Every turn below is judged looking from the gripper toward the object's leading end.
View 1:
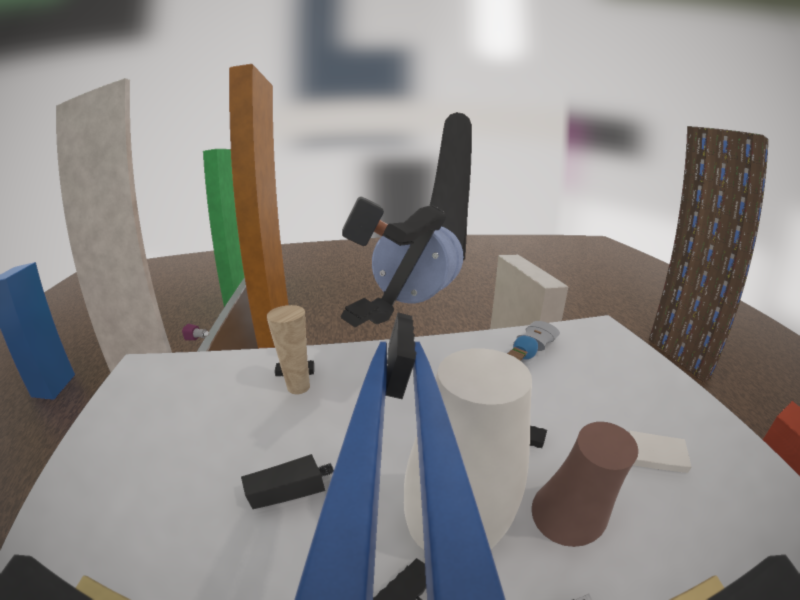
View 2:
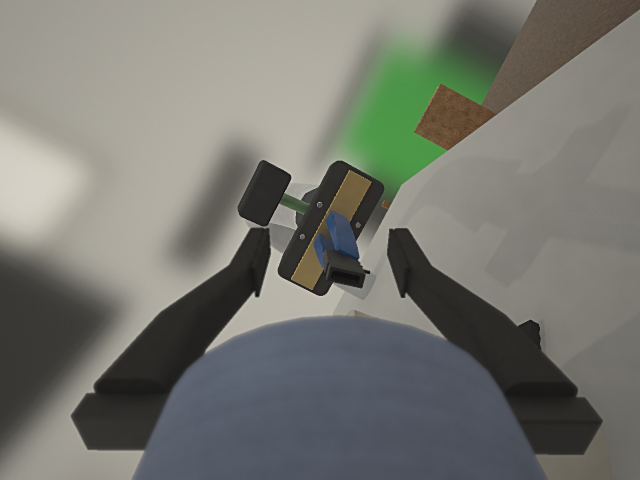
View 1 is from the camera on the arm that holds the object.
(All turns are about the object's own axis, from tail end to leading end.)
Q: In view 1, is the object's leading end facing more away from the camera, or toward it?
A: away
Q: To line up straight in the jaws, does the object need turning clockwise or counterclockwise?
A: counterclockwise
